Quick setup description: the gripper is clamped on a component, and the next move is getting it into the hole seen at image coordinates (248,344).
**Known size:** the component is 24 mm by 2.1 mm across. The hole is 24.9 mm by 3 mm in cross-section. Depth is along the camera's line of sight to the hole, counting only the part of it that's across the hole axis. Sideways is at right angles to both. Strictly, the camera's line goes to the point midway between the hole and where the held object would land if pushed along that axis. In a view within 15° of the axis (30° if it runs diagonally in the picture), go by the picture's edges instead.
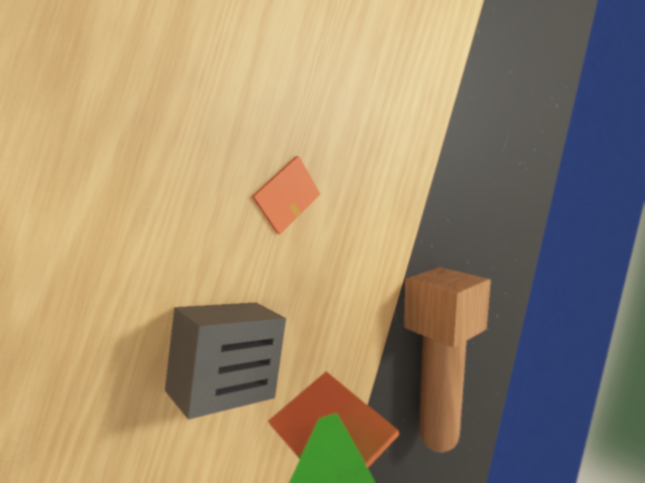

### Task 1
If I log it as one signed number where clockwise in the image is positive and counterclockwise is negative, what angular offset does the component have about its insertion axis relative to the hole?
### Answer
-34°
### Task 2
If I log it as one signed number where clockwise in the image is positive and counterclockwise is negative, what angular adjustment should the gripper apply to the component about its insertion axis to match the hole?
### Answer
34°
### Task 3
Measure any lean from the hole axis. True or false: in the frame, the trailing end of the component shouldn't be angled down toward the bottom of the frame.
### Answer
True
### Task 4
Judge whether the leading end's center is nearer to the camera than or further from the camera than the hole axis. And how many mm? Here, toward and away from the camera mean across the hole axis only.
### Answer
Nearer, 7 mm
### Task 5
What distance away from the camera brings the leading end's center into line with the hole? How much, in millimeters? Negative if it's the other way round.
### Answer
7
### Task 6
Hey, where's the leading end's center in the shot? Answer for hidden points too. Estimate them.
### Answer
(298,396)
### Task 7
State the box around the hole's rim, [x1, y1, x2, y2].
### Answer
[220, 338, 273, 352]
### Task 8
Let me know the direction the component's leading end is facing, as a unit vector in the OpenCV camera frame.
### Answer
[-0.62, -0.28, 0.73]
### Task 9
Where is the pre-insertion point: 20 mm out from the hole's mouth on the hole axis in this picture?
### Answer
(275,363)
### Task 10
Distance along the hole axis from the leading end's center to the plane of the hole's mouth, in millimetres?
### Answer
46 mm
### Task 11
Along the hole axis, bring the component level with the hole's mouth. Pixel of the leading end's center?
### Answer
(230,345)
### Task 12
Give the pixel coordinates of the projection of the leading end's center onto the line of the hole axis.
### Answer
(317,393)
